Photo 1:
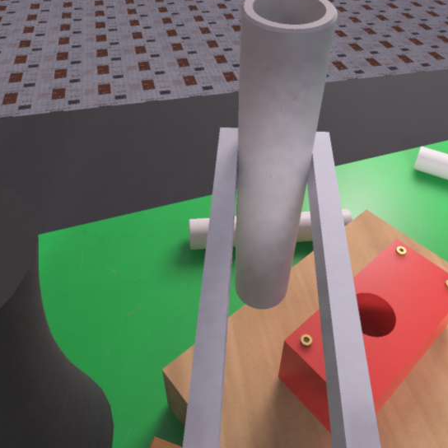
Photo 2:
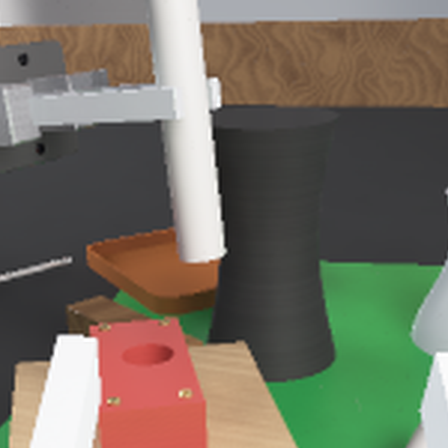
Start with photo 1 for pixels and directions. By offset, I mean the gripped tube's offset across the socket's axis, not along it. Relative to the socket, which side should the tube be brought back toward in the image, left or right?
Right

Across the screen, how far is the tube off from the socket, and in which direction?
39.1 mm to the left

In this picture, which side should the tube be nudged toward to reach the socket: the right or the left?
It should be nudged toward the right.

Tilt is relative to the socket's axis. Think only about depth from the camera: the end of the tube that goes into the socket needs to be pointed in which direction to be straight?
Toward the camera

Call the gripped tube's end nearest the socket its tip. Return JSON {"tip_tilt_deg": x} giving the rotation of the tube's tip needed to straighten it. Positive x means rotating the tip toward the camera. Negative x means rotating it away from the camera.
{"tip_tilt_deg": 6}

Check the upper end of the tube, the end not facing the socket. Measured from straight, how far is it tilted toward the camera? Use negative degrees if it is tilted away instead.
6°

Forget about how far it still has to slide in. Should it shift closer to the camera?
No
